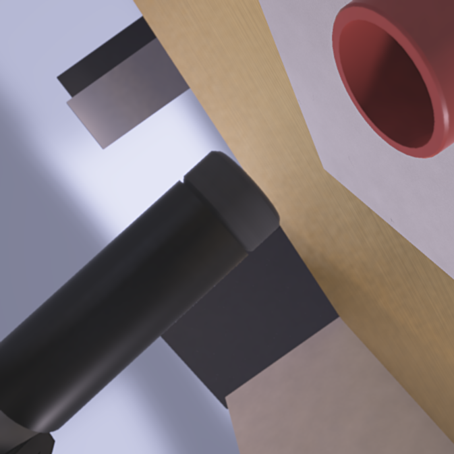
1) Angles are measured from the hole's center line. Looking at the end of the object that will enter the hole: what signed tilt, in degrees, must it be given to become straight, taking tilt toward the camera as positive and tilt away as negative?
3.2°
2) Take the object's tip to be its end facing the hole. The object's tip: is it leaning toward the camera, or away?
away
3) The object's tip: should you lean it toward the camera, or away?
toward
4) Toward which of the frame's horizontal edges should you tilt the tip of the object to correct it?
Toward the bottom edge
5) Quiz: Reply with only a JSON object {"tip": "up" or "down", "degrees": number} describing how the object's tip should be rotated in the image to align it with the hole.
{"tip": "down", "degrees": 7.0}
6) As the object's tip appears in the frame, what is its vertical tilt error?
Tip tilted up
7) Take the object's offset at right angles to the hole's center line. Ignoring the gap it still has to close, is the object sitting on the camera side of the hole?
No
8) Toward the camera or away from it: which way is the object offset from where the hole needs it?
Away
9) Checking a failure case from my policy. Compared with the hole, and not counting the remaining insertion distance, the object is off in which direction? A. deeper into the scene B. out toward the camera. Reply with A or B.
A
